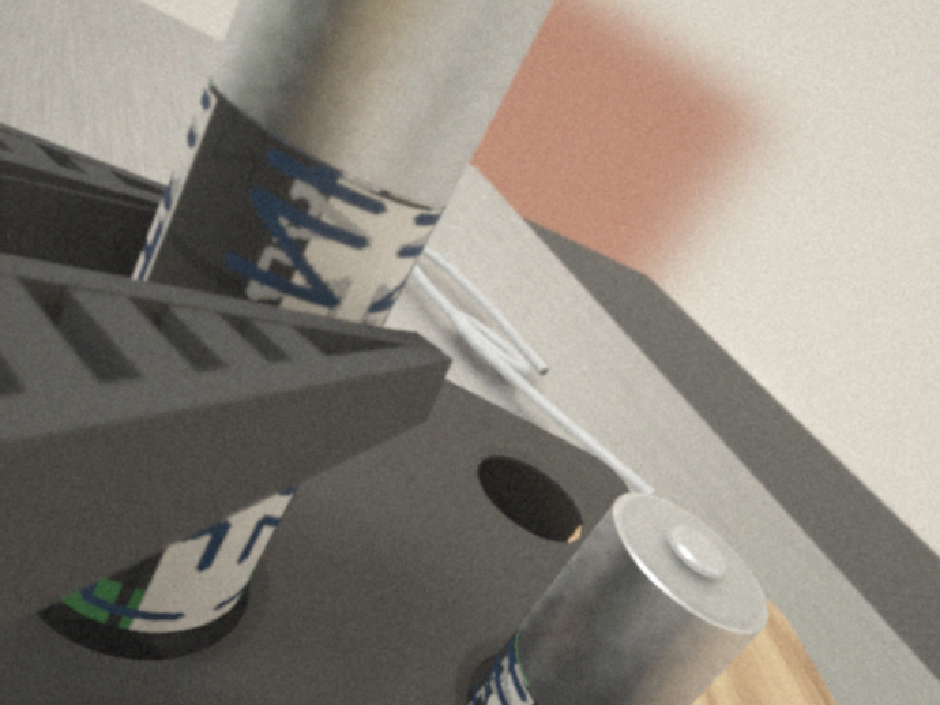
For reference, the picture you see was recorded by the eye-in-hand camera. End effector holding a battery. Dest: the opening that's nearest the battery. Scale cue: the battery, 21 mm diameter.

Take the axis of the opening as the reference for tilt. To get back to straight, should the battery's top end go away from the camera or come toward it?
Toward

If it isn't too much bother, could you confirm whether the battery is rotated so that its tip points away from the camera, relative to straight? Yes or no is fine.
No

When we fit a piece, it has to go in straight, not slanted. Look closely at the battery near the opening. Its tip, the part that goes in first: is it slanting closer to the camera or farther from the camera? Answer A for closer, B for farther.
A

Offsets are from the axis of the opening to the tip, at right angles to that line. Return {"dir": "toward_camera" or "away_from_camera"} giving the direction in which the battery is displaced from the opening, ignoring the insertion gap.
{"dir": "toward_camera"}

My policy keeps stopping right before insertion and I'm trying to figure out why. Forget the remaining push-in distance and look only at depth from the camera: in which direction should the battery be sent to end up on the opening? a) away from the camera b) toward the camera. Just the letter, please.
a

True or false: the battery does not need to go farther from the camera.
False
